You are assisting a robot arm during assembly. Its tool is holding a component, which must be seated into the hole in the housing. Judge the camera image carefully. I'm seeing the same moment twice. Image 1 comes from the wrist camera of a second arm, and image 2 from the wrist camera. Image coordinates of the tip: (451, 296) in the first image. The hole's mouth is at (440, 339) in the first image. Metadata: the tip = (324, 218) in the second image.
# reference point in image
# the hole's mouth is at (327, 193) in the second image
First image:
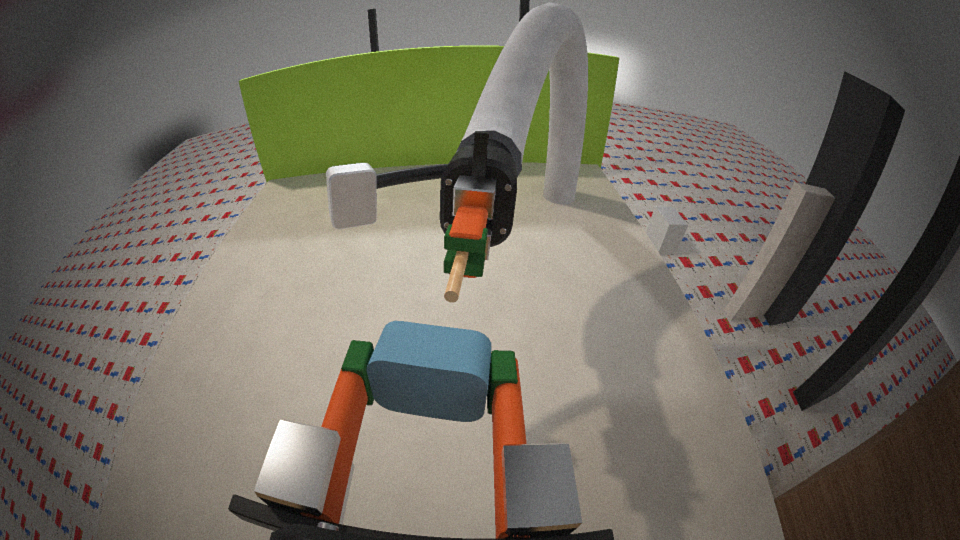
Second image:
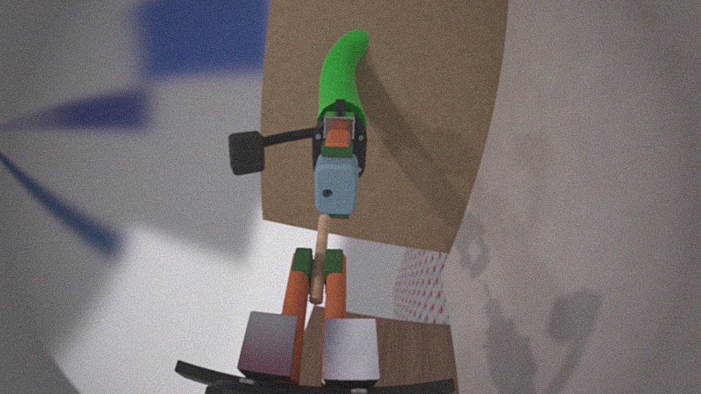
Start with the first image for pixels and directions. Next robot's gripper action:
It's lined up and straight, so push it straight in.
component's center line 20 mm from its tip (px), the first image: (457, 272)
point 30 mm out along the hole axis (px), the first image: (452, 293)
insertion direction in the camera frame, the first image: [-0.09, 0.54, -0.84]
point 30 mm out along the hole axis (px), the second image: (324, 220)
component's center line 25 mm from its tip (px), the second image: (321, 246)
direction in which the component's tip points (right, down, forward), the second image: [-0.01, -0.57, 0.82]
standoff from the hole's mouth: 27.5 mm
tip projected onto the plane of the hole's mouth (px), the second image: (327, 193)
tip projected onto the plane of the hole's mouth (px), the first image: (440, 339)
